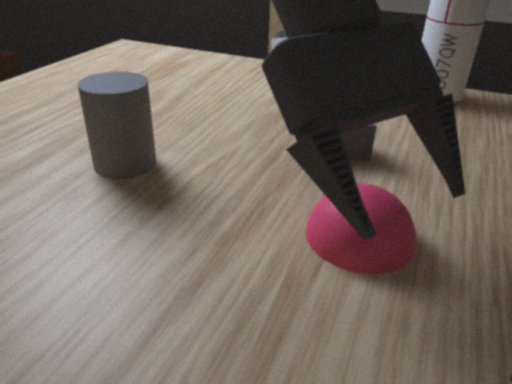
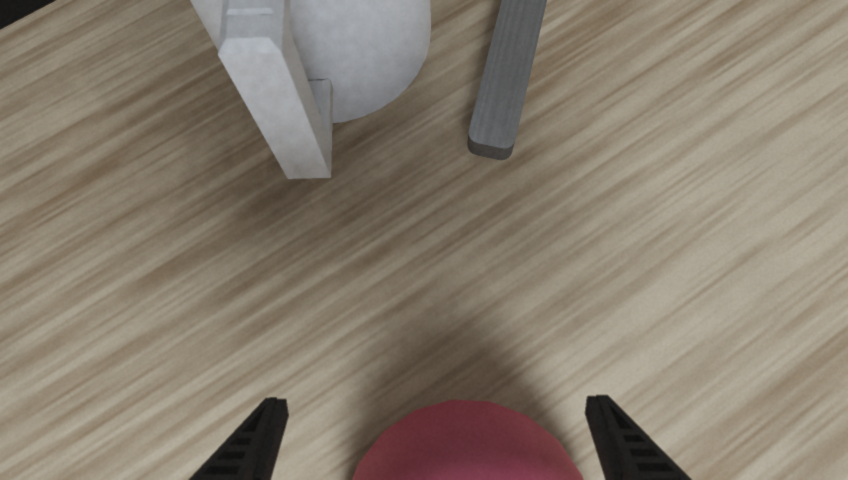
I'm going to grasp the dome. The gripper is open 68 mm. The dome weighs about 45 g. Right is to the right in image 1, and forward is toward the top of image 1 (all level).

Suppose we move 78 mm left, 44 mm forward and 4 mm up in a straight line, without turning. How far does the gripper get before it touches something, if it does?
All the way
